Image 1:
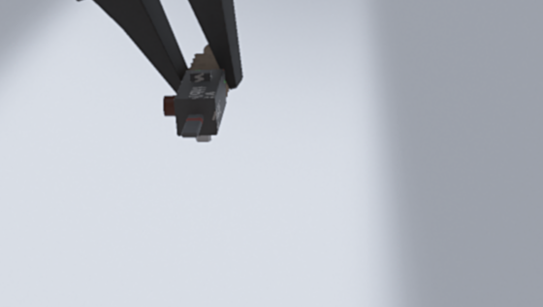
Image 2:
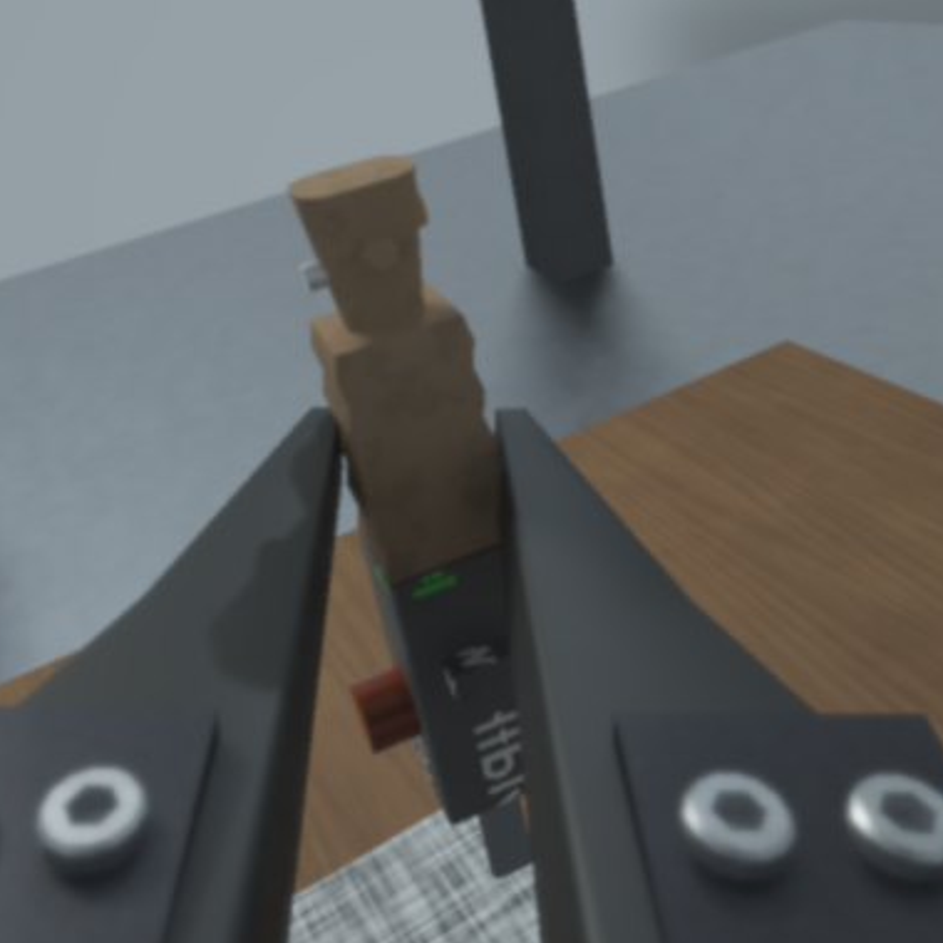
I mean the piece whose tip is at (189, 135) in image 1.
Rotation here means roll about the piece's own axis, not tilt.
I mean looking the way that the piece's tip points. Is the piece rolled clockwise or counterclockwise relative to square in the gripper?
Counterclockwise
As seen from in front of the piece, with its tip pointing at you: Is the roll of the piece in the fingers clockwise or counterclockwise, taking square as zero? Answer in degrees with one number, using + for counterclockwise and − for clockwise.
-19
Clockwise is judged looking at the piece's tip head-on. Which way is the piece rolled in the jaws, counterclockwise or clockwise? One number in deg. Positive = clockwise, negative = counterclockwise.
19
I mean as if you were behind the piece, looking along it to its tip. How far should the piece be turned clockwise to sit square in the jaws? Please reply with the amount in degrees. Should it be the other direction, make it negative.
19
